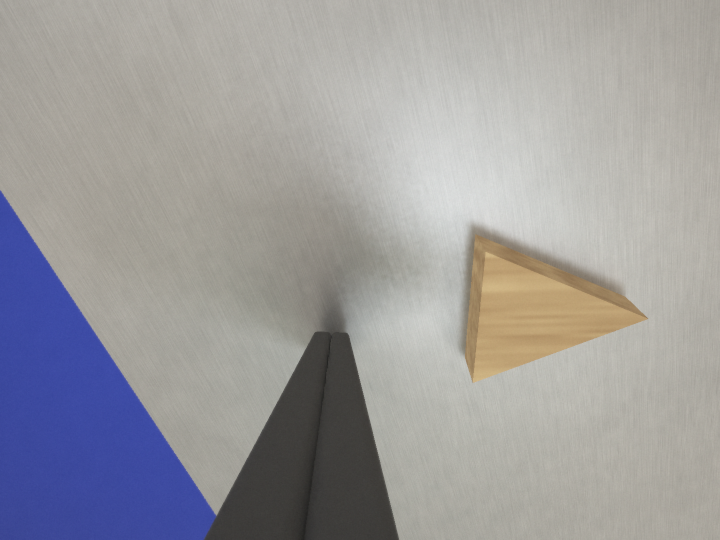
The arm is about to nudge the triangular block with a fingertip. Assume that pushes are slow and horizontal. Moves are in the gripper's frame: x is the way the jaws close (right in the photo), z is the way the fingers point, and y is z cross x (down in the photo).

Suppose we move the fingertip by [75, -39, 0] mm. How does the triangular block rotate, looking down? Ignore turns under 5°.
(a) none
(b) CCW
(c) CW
c

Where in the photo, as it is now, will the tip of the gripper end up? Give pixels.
[549, 263]

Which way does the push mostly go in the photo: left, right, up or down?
right

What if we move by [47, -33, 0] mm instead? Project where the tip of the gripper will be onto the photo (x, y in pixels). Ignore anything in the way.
[467, 274]

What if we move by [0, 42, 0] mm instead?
[331, 427]

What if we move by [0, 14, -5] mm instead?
[330, 385]
